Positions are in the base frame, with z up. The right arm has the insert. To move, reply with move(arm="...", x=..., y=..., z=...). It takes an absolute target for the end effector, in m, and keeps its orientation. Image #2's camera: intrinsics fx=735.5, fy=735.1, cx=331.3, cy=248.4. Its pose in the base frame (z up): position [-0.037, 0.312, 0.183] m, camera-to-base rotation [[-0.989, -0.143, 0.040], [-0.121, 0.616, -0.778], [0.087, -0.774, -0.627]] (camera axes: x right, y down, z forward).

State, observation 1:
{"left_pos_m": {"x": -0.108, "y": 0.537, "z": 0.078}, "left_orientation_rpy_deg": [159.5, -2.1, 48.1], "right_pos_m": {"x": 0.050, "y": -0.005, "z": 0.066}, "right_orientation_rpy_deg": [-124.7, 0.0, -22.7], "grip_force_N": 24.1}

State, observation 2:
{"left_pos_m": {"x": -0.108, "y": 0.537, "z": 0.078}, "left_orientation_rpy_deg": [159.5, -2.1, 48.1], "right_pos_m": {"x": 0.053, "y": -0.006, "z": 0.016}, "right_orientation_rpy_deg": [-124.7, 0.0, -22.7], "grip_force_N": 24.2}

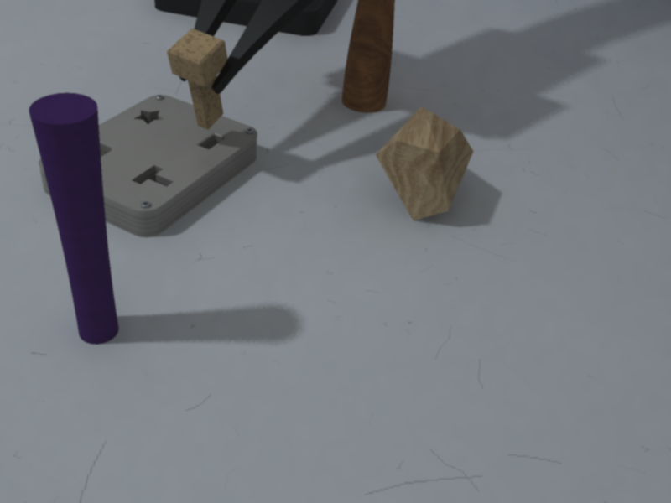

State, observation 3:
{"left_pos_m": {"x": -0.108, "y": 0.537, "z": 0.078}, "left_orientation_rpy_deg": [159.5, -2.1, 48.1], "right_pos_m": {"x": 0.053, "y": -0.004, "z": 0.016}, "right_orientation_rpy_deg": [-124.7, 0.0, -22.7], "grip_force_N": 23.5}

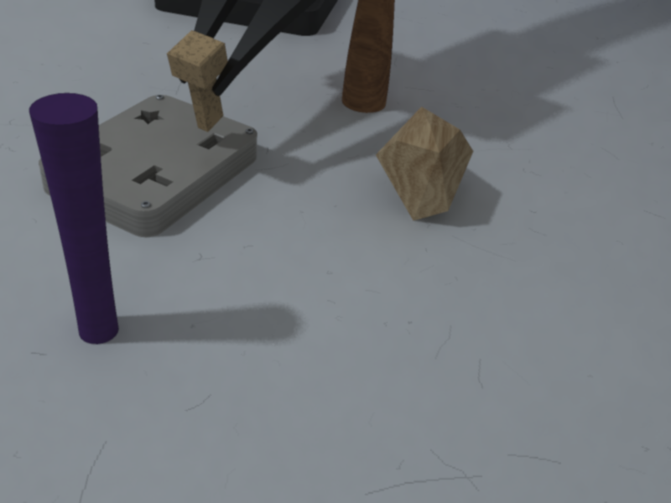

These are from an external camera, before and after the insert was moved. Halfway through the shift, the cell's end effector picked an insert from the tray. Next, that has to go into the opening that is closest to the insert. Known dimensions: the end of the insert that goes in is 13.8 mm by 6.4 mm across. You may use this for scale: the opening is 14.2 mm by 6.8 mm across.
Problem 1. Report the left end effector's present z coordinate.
0.078
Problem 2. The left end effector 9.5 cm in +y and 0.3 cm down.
move(arm="left", x=-0.108, y=0.632, z=0.075)
